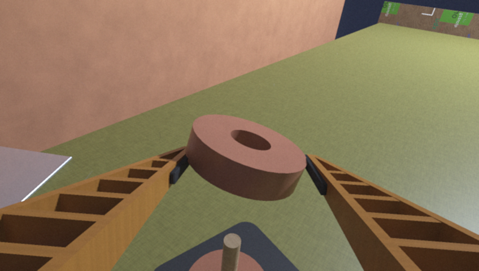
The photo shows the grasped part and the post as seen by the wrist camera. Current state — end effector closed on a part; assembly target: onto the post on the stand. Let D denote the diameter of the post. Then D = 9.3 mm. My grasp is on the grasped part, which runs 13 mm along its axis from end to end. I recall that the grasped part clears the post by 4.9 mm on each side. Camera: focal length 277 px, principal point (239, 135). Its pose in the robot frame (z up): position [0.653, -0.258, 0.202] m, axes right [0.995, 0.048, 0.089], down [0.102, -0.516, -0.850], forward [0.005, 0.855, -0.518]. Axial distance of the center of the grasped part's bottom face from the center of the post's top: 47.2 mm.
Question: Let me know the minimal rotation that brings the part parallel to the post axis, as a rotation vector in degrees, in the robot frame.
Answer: [10, -13, 0]
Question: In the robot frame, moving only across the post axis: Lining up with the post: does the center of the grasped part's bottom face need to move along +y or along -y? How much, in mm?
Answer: 4.9 mm -y
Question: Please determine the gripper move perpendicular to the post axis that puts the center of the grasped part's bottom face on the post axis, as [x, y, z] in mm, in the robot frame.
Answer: [-0.3, -4.9, 0.0]
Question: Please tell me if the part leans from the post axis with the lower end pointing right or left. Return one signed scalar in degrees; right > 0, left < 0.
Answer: -12
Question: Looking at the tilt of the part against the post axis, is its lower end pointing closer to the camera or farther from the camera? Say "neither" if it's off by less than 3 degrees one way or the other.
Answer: Closer
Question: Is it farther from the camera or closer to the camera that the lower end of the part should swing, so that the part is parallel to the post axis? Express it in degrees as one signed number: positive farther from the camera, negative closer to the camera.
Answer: 10
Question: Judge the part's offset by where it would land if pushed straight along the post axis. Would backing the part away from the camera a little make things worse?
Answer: Yes
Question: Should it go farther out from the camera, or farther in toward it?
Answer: Farther in toward the camera, 4.9 mm.
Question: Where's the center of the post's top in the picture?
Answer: (232, 240)
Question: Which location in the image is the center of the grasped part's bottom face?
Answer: (241, 164)
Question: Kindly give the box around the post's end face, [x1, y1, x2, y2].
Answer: [223, 233, 241, 248]
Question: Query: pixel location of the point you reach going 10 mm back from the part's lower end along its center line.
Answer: (248, 145)
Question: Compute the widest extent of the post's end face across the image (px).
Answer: 17
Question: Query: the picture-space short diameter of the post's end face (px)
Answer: 15
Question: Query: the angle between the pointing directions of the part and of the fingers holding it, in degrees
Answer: 81
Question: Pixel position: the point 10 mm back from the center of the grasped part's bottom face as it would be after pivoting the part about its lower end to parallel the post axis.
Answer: (243, 146)
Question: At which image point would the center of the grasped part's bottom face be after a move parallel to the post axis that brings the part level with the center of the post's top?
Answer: (233, 233)
